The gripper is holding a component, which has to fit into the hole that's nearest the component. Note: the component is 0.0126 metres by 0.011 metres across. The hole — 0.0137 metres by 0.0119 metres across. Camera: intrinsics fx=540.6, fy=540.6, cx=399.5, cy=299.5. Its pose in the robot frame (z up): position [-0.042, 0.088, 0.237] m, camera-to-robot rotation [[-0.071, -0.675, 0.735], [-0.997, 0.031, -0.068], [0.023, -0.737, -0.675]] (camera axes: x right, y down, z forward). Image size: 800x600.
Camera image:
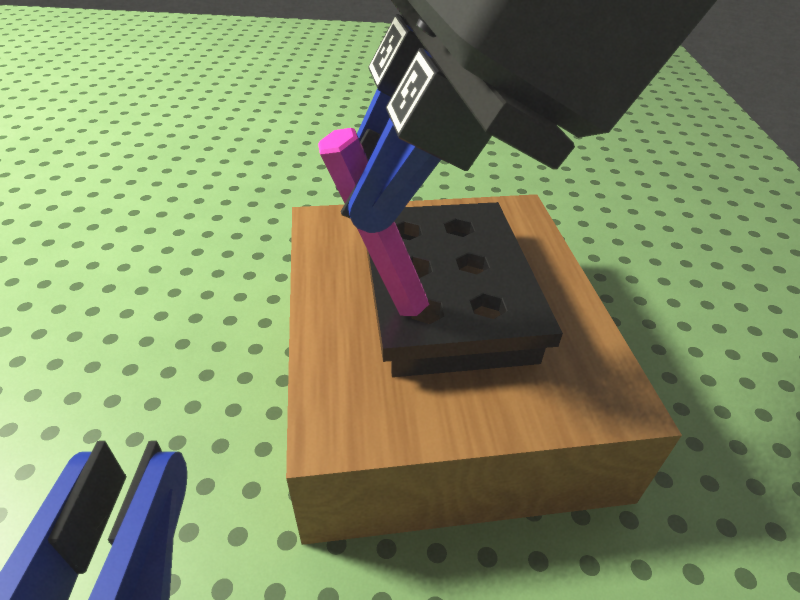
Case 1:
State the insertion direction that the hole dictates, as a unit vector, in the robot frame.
[0.00, 0.00, -1.00]

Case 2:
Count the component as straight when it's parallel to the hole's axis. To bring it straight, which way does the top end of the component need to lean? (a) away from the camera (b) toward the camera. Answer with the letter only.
a

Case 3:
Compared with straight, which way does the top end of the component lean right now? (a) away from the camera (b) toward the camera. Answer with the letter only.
b

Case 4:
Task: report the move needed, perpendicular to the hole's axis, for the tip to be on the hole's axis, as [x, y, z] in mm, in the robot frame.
[0.5, -4.9, 0.0]

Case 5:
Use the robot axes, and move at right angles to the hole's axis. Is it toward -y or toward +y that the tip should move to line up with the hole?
-y

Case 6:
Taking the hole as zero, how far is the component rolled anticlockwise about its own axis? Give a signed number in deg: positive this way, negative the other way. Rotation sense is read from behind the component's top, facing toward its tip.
3

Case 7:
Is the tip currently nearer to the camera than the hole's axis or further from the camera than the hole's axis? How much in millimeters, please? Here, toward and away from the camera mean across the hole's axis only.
1 mm nearer

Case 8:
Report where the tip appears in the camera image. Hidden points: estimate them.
(413, 305)

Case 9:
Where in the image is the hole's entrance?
(426, 310)

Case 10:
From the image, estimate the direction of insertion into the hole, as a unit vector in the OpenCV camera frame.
[-0.02, 0.74, 0.68]

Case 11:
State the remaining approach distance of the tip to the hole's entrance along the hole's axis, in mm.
3 mm

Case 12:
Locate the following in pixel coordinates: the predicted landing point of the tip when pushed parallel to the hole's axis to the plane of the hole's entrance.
(413, 311)

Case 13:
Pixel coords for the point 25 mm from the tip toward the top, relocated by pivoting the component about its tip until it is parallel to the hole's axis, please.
(416, 249)
